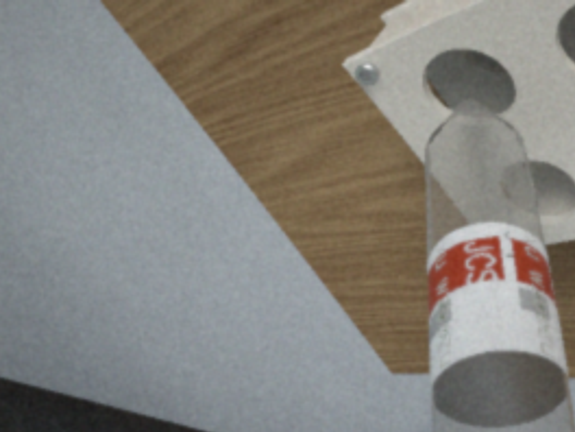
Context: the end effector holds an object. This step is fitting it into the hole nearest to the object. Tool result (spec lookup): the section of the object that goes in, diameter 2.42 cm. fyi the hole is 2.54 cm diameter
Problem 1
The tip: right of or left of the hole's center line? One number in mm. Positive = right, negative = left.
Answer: 2.8

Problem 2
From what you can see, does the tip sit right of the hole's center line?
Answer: yes

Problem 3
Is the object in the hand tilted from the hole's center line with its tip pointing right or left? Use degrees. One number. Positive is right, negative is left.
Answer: -16

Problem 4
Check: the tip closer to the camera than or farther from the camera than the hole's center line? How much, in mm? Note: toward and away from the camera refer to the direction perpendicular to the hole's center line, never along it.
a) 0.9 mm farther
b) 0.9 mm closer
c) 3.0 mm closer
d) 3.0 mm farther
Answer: d

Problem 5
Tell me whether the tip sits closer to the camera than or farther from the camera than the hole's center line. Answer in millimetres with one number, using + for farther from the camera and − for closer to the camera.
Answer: 3.0

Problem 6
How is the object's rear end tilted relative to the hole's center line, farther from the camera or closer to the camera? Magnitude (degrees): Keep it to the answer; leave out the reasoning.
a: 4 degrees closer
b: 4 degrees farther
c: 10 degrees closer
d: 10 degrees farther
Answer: c

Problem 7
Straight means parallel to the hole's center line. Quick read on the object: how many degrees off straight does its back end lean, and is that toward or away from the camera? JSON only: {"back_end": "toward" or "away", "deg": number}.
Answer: {"back_end": "toward", "deg": 10}

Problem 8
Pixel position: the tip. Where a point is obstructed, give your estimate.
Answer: (469, 109)

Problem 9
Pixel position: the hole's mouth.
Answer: (468, 88)

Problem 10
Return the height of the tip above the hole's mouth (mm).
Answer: 4.5 mm

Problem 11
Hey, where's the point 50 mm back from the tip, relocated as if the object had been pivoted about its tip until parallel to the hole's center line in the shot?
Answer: (410, 234)

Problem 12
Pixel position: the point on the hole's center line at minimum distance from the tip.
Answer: (464, 96)

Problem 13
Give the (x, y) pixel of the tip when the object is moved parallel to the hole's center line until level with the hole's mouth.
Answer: (474, 100)
